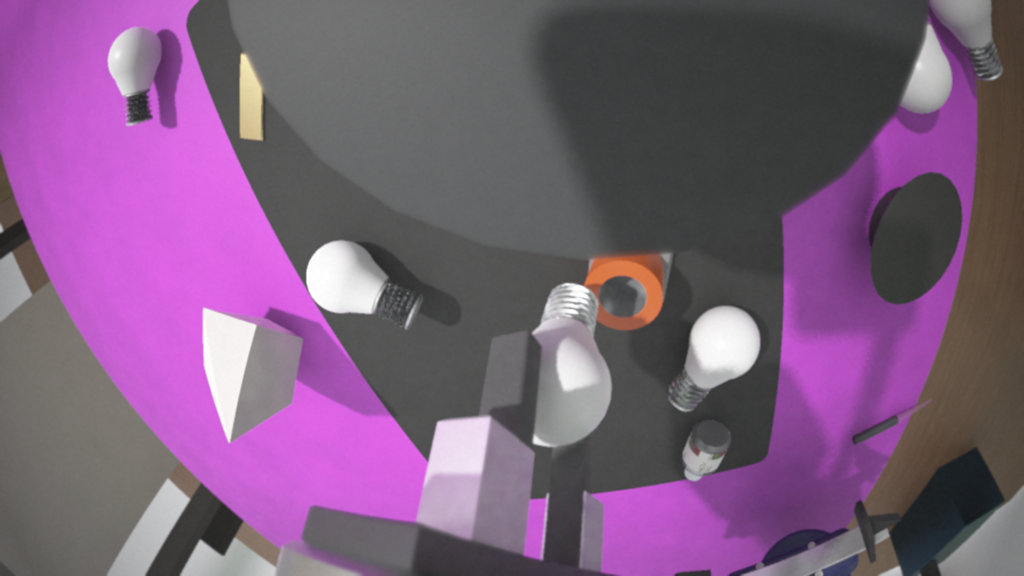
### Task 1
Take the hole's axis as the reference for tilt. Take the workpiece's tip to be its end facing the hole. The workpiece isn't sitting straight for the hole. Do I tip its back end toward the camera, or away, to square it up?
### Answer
Toward
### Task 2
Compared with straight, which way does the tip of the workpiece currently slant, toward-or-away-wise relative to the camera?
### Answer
Toward the camera
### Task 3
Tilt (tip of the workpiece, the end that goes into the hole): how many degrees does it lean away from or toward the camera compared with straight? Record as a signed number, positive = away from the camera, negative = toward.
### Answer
-7°
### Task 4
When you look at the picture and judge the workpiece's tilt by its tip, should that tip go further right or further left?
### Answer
The tip should go further right.
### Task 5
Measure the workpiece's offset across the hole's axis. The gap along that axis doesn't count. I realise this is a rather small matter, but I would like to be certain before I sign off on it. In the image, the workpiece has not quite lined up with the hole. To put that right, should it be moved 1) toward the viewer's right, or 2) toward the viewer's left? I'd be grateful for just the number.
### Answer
1
